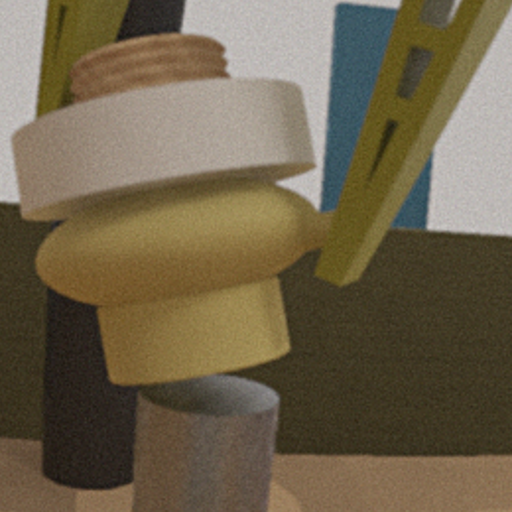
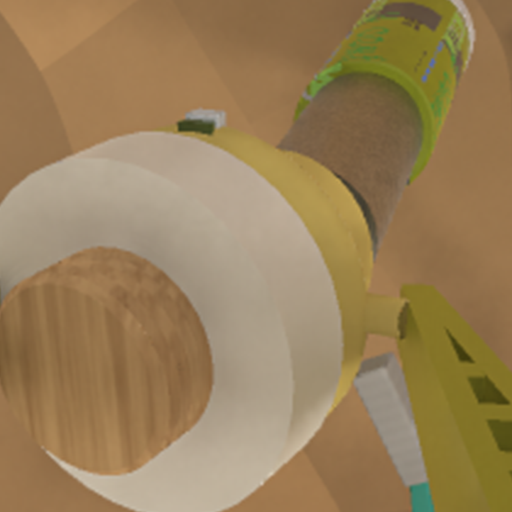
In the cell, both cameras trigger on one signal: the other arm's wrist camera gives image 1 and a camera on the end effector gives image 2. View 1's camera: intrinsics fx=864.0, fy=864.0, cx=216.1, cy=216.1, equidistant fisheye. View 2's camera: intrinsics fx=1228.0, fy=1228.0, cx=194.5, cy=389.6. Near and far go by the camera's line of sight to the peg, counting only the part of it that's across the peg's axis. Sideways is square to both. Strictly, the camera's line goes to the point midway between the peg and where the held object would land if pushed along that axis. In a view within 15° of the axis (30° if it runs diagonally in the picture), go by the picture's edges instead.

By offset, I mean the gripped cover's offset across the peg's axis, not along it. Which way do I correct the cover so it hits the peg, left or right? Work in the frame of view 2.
right
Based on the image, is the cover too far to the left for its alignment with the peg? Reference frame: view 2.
Yes
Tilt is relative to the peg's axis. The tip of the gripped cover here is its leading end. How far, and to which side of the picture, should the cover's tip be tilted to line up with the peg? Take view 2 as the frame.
15.2° to the left
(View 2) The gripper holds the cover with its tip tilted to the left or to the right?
The tip is tilted to the right.
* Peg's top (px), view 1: (208, 393)
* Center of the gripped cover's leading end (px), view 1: (200, 365)
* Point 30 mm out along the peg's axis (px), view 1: (221, 222)
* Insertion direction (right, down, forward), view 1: [-0.07, 0.99, 0.10]
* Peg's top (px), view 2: (302, 237)
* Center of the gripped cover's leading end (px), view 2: (284, 245)
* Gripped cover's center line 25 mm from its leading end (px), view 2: (200, 298)
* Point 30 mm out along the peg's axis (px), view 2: (259, 313)
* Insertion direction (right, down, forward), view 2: [0.28, -0.47, 0.84]
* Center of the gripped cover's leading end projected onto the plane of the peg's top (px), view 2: (290, 235)
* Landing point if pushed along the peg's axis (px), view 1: (198, 390)
